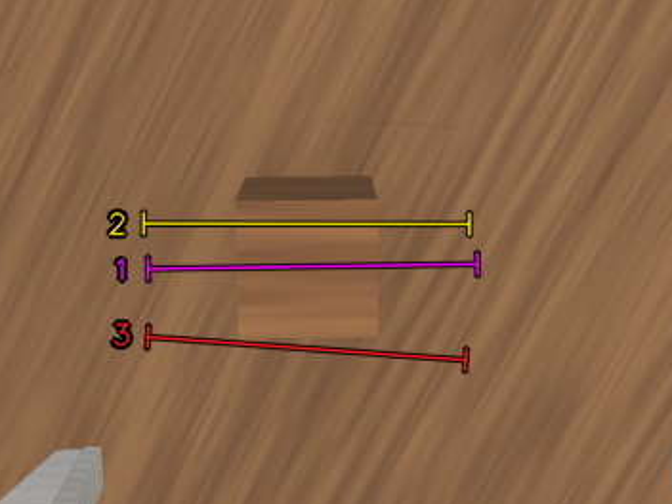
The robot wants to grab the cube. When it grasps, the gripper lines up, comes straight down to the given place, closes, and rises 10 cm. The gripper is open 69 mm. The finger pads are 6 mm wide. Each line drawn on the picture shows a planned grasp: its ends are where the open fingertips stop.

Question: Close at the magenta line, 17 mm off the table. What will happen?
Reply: It's held firmly, and lifts cleanly.
